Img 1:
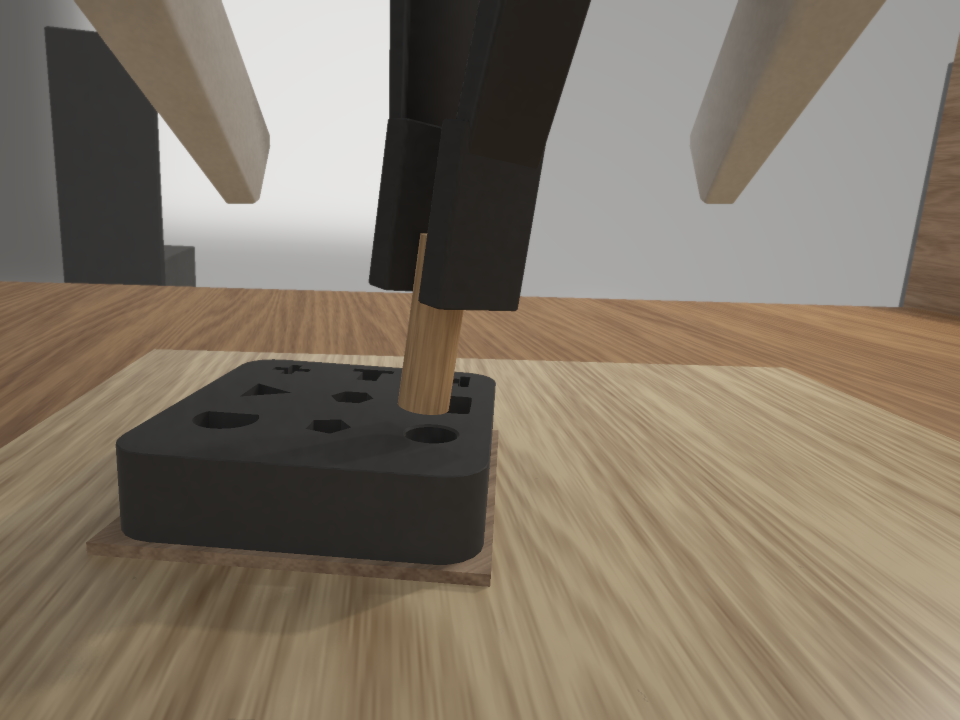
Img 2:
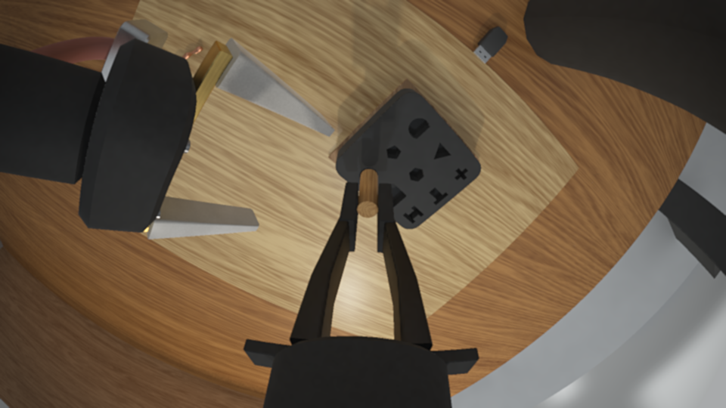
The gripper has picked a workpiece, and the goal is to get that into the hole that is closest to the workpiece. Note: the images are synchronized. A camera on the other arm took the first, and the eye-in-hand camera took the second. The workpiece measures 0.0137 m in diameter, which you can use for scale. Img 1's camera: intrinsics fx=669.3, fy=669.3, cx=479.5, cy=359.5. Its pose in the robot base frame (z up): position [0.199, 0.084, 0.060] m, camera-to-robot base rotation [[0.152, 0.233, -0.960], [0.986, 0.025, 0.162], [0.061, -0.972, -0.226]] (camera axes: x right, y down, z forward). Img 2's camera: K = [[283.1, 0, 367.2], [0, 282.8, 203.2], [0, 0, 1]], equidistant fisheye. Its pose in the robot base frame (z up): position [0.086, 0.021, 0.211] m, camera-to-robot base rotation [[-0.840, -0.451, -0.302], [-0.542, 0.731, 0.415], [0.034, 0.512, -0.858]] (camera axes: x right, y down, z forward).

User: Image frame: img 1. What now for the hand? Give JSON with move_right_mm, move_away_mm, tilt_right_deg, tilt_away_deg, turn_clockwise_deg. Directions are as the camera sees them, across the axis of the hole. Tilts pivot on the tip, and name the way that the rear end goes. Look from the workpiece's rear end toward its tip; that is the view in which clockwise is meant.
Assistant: {"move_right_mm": 2.5, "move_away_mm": 2.0, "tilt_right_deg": -5, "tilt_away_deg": 0, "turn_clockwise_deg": 0}
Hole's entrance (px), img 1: [431, 433]
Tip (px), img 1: [423, 406]
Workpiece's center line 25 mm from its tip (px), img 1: [436, 315]
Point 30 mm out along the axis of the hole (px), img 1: [436, 325]
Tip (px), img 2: [369, 176]
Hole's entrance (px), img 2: [368, 175]
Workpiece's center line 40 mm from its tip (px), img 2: [367, 205]
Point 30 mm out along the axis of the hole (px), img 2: [370, 193]
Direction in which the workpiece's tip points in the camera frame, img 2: [0.03, -0.57, 0.82]
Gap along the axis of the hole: 8.3 mm
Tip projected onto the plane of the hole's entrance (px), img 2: [368, 172]
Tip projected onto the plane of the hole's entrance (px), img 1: [422, 435]
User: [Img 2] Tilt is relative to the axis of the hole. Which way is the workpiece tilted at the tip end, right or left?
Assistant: Right
